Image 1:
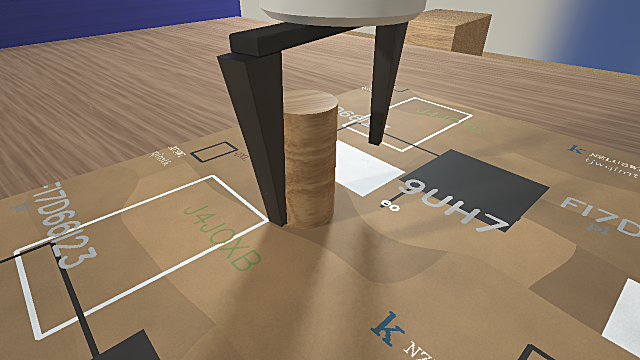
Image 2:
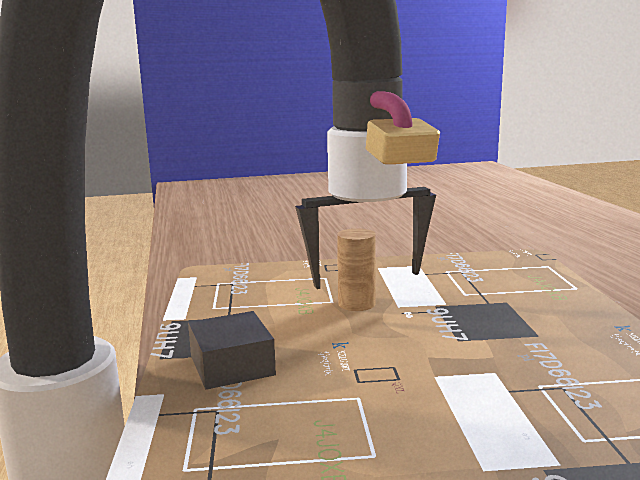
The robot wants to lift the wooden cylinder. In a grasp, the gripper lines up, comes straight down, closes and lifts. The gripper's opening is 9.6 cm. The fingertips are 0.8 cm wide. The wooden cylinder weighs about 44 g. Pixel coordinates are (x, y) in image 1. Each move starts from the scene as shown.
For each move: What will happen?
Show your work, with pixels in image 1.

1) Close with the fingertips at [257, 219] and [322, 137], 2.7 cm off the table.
Way in: clear.
The fingers overlap it by 4.4 cm from their tips.
Width at the pads: 3.5 cm
Once gripped, the pads press on it about 5° from head-on.
Weight: about 44 g
Center of mass: [304, 160], 0.6 cm horizontally from the middle of where it's gripped
The pads can hold that.
Answer: It's held firmly, and lifts cleanly.

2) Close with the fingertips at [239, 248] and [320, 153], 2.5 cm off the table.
Way in: clear.
The fingers overlap it by 4.6 cm from their tips.
Width at the pads: 3.5 cm
Once gripped, the pads press on it head-on.
Weight: about 44 g
Center of mass: [304, 160], 0.2 cm horizontally from the middle of where it's gripped
The pads can hold that.
Answer: It's held firmly, and lifts cleanly.
